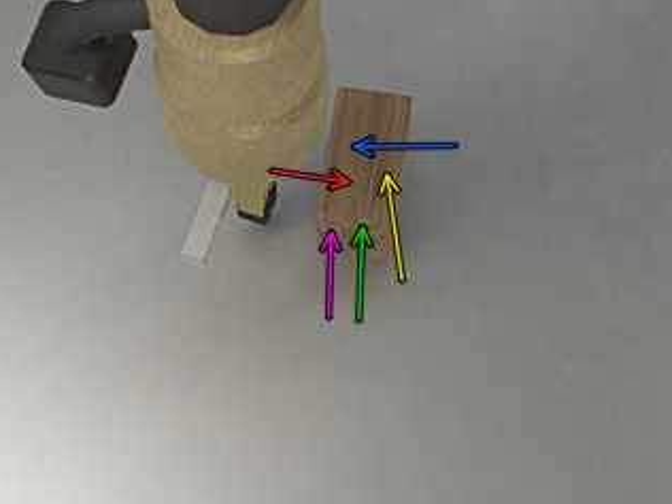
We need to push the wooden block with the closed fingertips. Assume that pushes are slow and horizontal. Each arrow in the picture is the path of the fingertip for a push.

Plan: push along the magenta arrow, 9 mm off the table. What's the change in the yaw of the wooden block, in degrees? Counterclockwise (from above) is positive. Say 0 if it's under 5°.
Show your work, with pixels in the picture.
The push goes from (328, 317) to (331, 232).
In the picture, it goes mostly up.
The center of mass is at (364, 173). Projected to the push's height, it's at (363, 185).
The push's line passes left of the center of mass.
Pushing up, left of the center of mass, turns it clockwise.
Answer: -12
